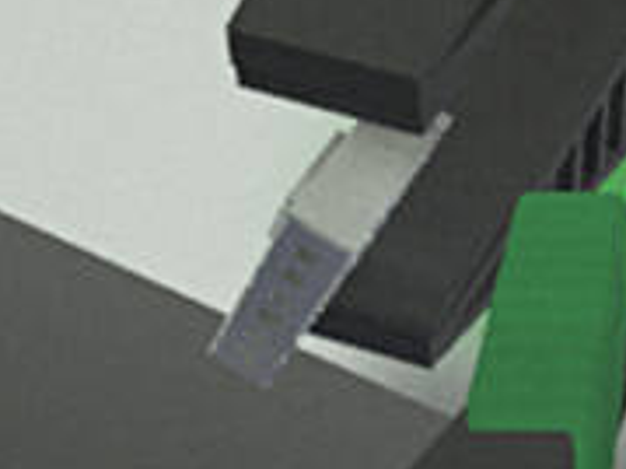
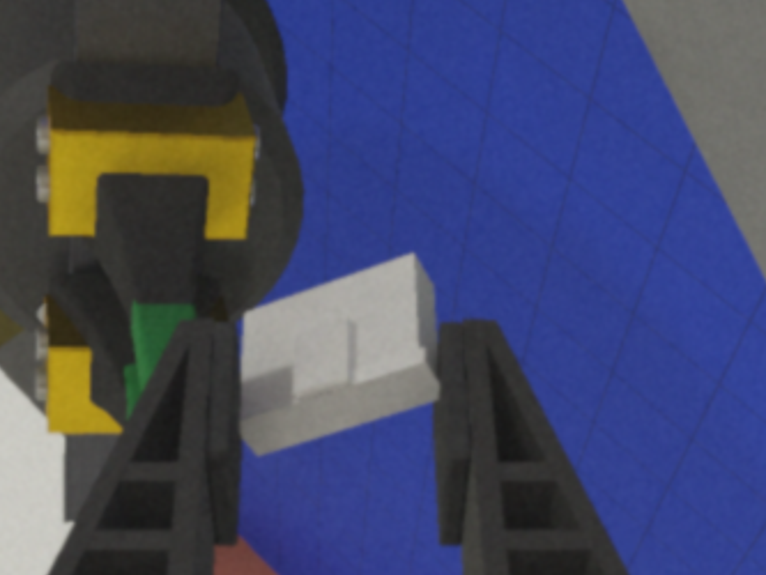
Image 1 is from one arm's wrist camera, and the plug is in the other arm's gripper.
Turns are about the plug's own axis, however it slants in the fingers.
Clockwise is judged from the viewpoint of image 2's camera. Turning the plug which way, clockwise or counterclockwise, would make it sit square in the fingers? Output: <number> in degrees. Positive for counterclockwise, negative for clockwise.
-26
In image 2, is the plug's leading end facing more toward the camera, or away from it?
Away
